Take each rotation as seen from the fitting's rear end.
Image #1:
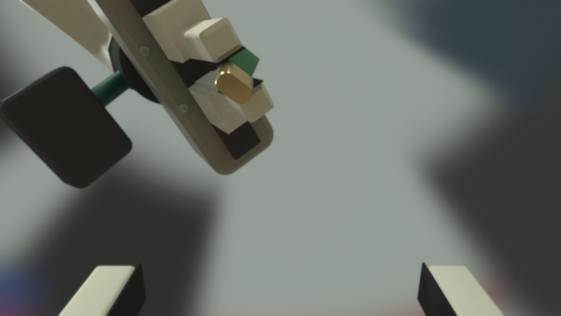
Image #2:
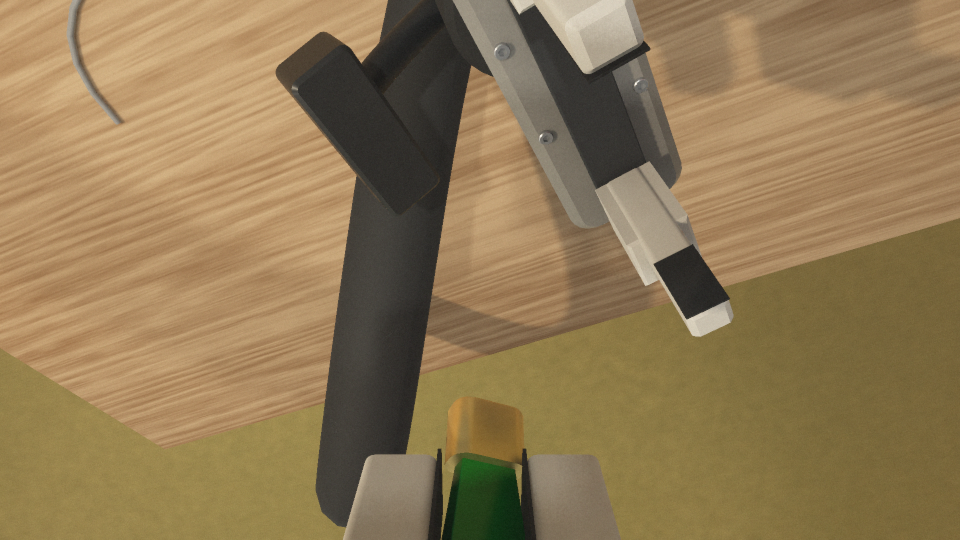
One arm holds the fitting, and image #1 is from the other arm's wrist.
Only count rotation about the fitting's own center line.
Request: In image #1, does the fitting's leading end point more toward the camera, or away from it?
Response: toward
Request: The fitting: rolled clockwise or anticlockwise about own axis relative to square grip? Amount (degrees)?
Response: 24° clockwise
